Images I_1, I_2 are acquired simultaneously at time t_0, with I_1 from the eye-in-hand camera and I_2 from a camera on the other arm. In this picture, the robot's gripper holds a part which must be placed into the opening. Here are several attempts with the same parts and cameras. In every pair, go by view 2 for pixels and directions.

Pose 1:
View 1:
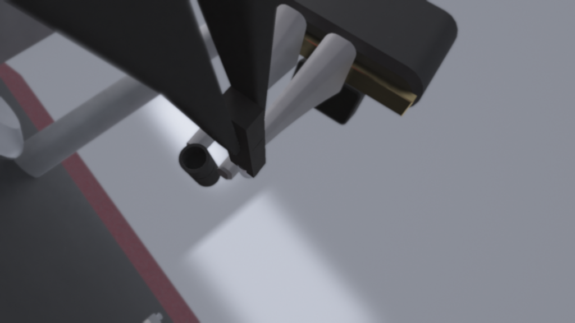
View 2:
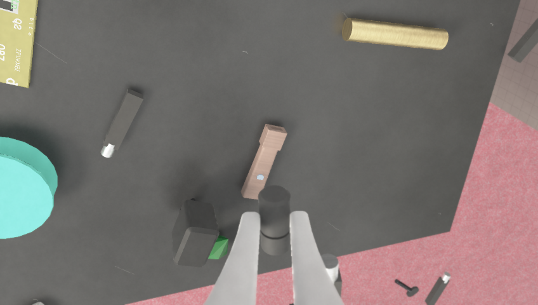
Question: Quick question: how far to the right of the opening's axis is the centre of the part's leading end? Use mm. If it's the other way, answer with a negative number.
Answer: 20.6
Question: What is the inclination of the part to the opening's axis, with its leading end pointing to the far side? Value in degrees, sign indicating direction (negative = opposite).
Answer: 2
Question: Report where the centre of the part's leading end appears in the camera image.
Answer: (328, 261)
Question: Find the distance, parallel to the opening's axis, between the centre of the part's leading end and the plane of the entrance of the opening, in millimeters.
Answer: 0.7 mm

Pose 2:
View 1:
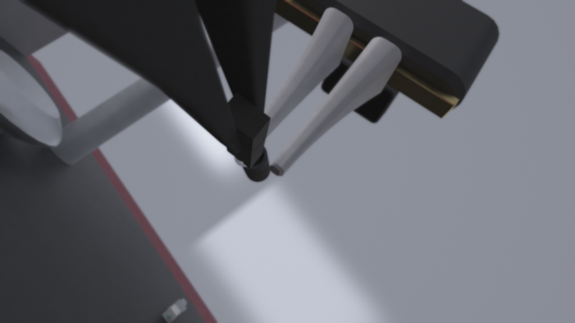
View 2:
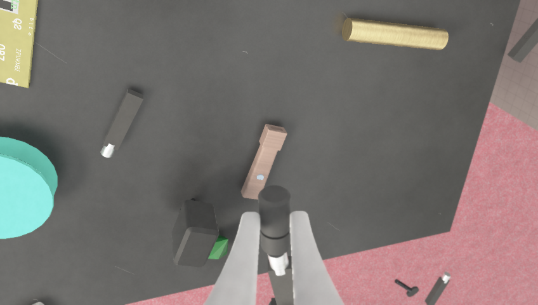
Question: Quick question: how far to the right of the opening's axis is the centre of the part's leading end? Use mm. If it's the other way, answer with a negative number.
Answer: 0.1
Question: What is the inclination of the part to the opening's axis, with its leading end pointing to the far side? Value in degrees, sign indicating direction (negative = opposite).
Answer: 1
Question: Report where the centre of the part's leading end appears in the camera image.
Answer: (276, 251)
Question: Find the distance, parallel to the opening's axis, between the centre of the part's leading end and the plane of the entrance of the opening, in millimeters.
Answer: 8.5 mm

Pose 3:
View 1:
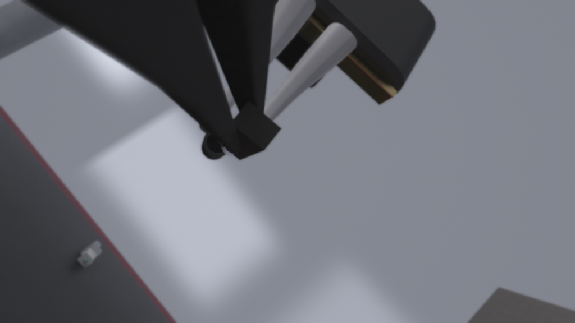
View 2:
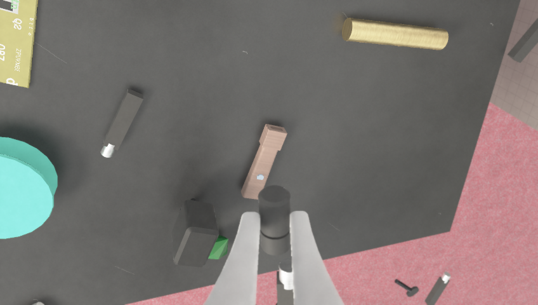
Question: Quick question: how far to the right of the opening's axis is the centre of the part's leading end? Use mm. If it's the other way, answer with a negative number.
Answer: 5.0
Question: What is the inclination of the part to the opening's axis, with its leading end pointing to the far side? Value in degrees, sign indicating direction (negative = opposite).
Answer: 0
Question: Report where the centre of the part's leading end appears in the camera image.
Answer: (288, 265)
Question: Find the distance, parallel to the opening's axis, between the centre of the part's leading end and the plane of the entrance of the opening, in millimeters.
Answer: 12.4 mm
